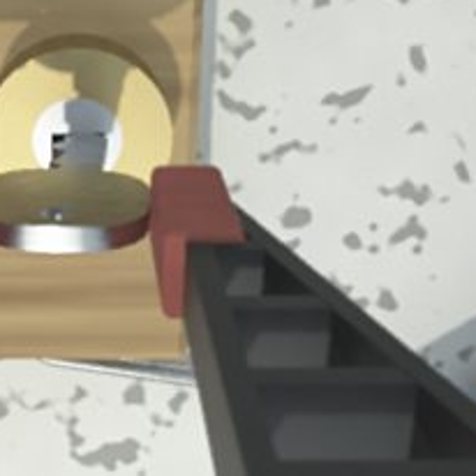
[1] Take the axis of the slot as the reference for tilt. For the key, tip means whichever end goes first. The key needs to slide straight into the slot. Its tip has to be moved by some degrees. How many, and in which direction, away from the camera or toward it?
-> 3 degrees, toward the camera.

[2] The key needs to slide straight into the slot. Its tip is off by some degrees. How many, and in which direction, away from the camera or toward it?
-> 3 degrees, away from the camera.

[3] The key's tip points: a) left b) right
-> b

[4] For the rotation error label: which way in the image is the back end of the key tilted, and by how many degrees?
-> Left, 6°

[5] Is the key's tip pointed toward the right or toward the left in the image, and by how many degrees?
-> Toward the right, 6°

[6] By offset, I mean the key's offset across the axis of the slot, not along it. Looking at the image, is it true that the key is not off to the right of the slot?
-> No
